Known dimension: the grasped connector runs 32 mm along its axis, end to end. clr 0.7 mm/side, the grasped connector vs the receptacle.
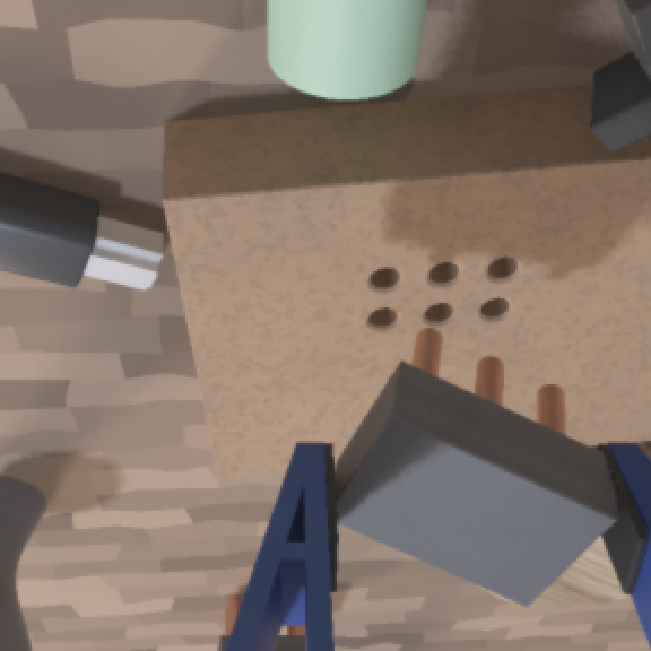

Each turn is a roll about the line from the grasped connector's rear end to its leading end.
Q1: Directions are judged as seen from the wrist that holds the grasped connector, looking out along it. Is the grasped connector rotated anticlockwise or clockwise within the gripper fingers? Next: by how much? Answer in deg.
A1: Clockwise, 22°

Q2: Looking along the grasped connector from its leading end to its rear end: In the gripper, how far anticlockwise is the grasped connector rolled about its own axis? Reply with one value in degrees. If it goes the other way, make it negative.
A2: +22
